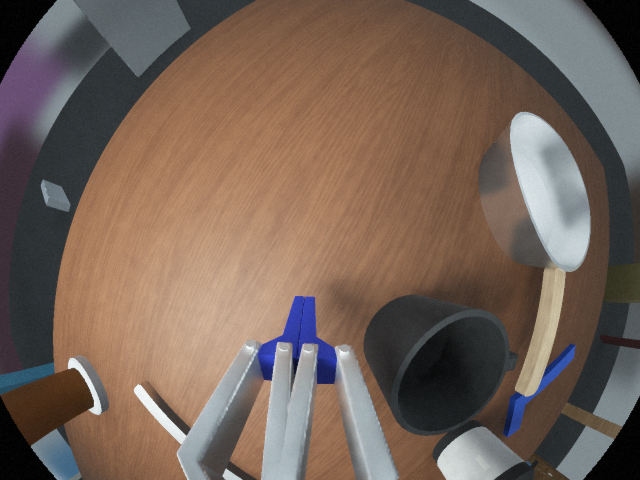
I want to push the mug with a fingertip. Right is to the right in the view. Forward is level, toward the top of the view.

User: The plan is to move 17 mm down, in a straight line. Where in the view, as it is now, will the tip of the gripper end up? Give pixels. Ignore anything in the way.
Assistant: (307, 305)

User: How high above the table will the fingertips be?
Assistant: 13 mm

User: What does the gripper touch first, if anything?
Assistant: Nothing

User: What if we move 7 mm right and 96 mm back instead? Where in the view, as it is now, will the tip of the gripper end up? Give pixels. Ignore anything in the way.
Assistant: (317, 430)

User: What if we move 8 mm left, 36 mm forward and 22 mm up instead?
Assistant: (285, 247)

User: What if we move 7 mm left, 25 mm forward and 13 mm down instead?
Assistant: (296, 268)
